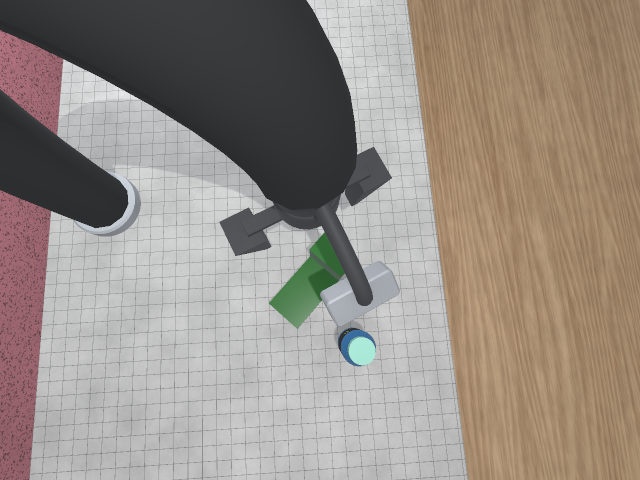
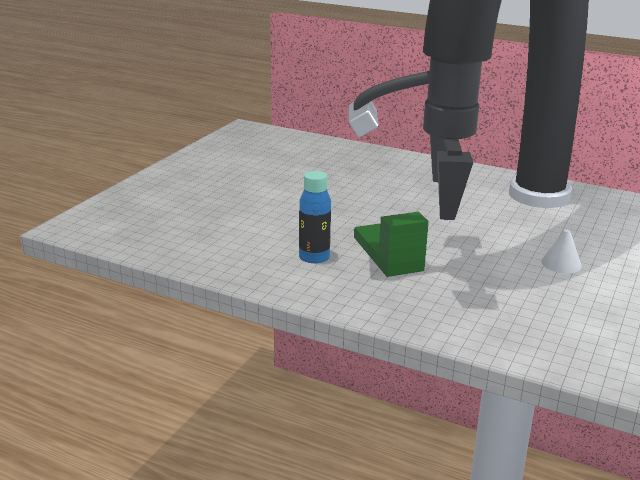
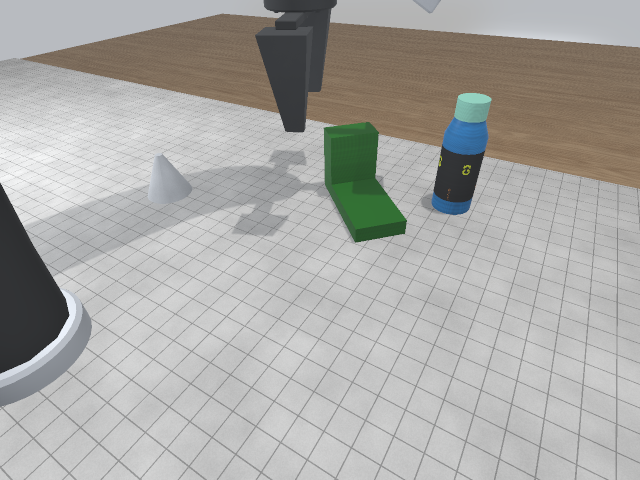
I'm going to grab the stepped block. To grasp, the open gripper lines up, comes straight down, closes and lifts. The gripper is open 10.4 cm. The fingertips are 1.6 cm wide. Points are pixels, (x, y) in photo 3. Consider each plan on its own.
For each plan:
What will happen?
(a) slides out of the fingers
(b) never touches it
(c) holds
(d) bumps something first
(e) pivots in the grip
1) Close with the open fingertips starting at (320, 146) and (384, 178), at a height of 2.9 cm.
c
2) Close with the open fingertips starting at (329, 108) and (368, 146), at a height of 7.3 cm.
b
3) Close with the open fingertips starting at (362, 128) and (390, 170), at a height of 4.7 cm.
c
